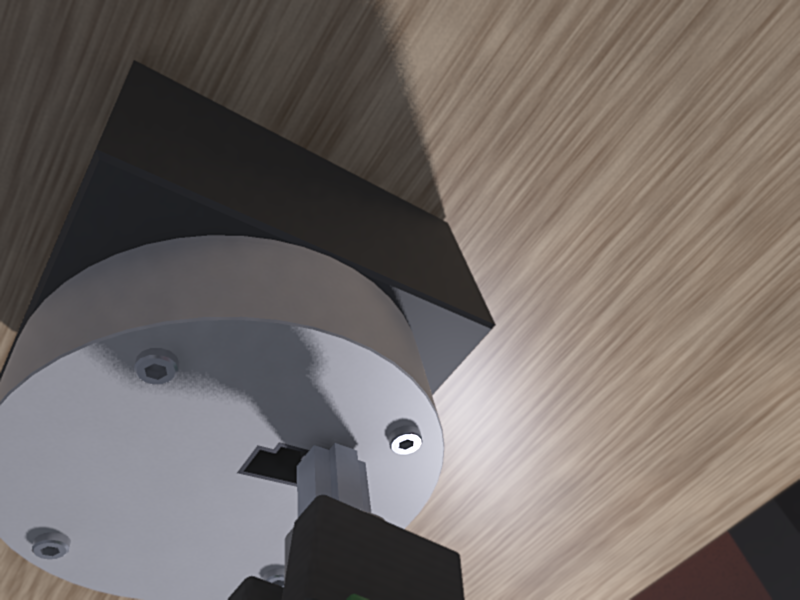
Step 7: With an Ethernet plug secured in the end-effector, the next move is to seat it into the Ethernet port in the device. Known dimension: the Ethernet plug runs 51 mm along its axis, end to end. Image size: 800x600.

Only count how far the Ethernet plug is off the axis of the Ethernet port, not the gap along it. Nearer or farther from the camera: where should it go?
farther

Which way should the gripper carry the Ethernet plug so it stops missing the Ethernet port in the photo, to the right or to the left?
It should carry it to the left.

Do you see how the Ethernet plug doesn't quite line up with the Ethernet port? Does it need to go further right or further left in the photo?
It needs to go further left.

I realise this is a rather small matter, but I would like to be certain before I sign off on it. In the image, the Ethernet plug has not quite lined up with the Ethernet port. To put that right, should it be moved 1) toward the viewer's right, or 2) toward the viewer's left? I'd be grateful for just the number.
2

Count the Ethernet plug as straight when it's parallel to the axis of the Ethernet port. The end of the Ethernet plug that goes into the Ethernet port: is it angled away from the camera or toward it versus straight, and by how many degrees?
Away from the camera, 3.5°

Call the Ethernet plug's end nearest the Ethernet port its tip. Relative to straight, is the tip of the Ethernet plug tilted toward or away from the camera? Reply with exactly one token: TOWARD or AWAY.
AWAY

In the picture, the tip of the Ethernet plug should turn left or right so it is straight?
left
